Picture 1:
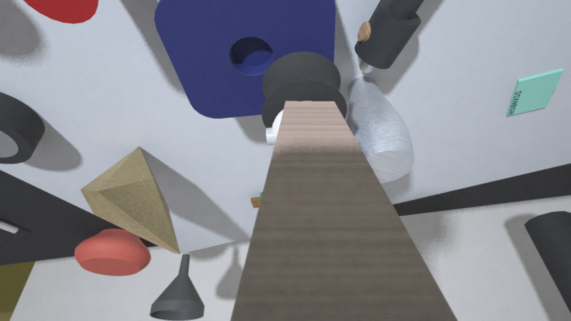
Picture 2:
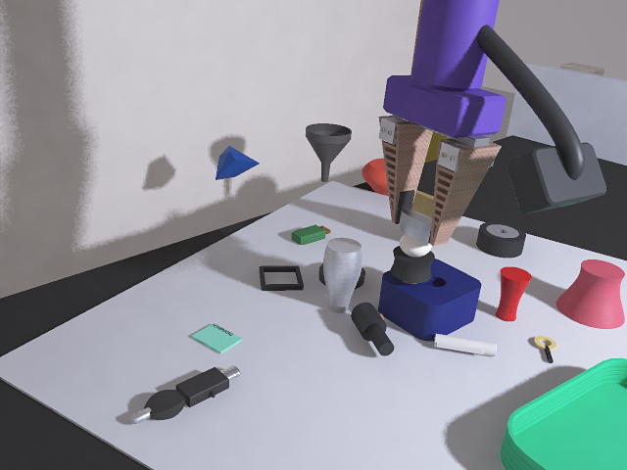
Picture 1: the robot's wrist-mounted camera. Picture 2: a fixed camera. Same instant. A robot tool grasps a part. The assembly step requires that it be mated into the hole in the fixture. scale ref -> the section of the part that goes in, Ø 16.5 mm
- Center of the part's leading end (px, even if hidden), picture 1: [300, 76]
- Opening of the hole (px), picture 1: [251, 57]
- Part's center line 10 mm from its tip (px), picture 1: [301, 91]
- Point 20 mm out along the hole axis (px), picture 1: [250, 87]
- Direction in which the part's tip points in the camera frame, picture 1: [-0.04, -0.80, 0.60]
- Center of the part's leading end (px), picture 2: [409, 279]
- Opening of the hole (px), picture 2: [434, 281]
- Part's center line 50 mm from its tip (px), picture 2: [418, 225]
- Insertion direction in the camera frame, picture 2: [-0.07, 0.90, 0.43]
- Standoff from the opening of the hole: 2.5 mm
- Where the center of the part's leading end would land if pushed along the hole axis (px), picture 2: [409, 282]
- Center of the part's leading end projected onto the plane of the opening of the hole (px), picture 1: [300, 73]
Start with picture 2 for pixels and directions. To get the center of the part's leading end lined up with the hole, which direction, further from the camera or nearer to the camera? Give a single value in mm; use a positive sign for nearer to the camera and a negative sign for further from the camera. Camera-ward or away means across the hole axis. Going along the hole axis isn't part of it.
-9.7
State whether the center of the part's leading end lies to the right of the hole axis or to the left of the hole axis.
Left
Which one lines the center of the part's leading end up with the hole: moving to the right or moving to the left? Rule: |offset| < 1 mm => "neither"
Right
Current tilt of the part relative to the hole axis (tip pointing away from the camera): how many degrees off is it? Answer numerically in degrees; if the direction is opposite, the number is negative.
0
